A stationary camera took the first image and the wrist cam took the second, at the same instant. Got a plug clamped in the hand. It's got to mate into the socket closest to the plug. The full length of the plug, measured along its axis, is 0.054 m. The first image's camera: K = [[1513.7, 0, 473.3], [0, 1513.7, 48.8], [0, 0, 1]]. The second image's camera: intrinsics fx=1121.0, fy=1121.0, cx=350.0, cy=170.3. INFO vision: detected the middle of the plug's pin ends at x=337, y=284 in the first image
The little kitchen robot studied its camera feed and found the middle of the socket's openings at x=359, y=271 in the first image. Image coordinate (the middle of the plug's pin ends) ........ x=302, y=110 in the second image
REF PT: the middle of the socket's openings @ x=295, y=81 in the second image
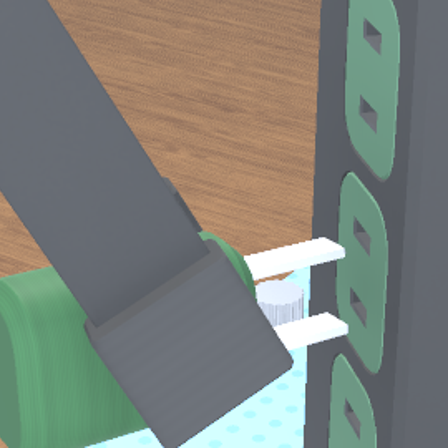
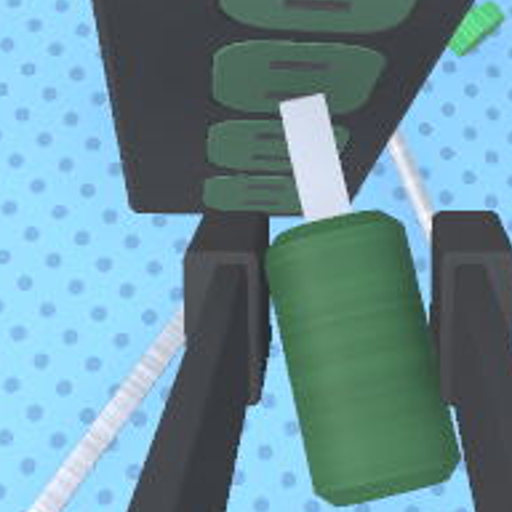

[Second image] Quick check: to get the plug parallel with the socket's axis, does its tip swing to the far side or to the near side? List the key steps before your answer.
If it were straight, the plug would be seen about 71° from end-on
It's seen about 73° from end-on
Its back end leans 73 - 71 = 2° to the far side, so its tip points to the near side
Final answer: Far side

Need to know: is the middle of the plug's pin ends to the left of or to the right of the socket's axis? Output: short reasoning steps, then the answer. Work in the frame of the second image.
Tip at x=302, y=110, socket at x=295, y=81
Gap along the axis ≈ 4.0 mm
Pushed straight in, it lands at x=302, y=84
Its miss has a component of 7.3 px right
Scale that way ≈ 6.93 px/mm
Offset = 7.3 / 6.93 = 1.1 mm
Final answer: Right

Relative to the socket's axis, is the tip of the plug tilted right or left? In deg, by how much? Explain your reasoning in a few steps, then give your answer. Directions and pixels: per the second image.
Tip at x=302, y=110
50 mm back along its center line: x=383, y=460
If it were straight, that would be at x=300, y=470
The difference has a component of 83.4 px right
At about 7.51 px/mm, that's 83.4 / 7.51 = 11.1 mm
Its back end leans asin(11.1 / 50) = 13° that way, so its tip points left
Final answer: Left, 13°

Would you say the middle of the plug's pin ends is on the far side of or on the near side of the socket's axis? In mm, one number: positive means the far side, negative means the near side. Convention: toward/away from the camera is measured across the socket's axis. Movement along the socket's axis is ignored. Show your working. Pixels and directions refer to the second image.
The second image: tip at x=302, y=110, socket at x=295, y=81
The first image: tip at x=337, y=284, socket at x=359, y=271
Let g be the gap along the axis, d the offset away from the second image's camera, and s the offset to the right in the second image
s ≈ 1.0 mm
In the second image it looks 4.2 mm out along the axis: 0.94 g + 0.34 d = 4.2
In the first image it looks 1.6 mm across the axis (down is positive): 0.92 d + 0.4 s = 1.6
Solving: g = 4.0 mm, d = 1.3 mm
Final answer: 1.3

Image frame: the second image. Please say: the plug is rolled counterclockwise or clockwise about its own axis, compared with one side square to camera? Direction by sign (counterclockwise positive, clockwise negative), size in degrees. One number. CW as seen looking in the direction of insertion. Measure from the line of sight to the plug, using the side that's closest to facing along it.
-2

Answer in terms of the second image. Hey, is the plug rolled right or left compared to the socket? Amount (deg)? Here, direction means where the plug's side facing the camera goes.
Left, 8°

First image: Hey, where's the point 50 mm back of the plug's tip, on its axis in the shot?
x=28, y=366

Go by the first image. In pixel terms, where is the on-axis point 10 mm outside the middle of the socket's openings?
x=299, y=279

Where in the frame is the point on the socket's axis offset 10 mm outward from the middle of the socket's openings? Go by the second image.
x=295, y=148

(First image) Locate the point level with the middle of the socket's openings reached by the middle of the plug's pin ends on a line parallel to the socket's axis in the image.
x=361, y=281

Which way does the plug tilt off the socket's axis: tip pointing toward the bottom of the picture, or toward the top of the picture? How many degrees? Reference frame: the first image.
Up, 7°

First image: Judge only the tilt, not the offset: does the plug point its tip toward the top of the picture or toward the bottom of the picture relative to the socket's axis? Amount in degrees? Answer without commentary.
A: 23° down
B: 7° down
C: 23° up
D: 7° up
D
